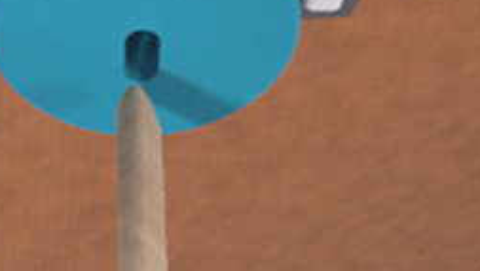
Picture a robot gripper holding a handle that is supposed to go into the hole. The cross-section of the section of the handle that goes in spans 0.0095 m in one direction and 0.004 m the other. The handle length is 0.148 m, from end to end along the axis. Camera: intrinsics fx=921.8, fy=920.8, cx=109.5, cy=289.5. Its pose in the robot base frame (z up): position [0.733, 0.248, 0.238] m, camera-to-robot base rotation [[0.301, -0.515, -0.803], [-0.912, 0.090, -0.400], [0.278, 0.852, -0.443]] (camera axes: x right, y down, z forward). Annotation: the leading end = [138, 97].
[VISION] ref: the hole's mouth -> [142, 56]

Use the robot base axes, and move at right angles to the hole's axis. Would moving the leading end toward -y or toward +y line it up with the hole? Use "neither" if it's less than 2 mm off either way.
neither
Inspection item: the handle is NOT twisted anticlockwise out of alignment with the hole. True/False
False
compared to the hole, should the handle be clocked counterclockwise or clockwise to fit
clockwise
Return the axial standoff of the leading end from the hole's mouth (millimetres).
3.8 mm
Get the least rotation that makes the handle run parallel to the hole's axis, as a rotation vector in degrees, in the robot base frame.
[0, -1, 0]
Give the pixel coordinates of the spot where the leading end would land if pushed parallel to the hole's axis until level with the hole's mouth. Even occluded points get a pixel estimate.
[138, 77]
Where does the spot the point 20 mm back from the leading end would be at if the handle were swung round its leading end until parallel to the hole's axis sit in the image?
[140, 216]
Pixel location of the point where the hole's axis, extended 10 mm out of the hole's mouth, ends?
[143, 113]
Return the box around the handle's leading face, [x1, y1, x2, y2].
[125, 85, 151, 109]
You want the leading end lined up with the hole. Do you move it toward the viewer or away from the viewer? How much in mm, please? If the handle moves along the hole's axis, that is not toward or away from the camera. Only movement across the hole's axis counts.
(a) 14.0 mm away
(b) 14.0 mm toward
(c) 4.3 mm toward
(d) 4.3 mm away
c
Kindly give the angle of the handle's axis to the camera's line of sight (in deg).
50°
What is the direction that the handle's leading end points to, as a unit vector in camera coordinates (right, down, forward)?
[-0.01, -0.88, 0.47]
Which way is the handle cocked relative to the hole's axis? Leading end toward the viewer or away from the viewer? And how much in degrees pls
away, 1°
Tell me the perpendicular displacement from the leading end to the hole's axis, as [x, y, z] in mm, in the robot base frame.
[4.2, 1.0, 0.1]
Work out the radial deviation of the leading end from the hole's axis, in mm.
4.4 mm
